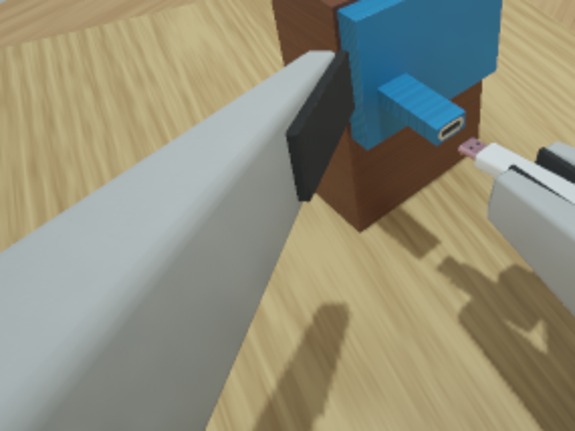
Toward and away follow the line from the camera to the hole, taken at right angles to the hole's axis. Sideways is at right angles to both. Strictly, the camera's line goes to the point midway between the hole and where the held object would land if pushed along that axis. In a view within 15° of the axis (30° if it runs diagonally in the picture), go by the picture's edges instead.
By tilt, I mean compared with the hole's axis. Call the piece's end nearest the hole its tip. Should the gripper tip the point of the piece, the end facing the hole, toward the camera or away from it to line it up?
Away from it

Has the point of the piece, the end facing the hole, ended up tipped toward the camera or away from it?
Toward the camera

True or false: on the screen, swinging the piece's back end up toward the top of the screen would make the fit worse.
True

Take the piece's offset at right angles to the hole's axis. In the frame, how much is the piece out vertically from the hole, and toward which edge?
2 mm, toward the bottom edge
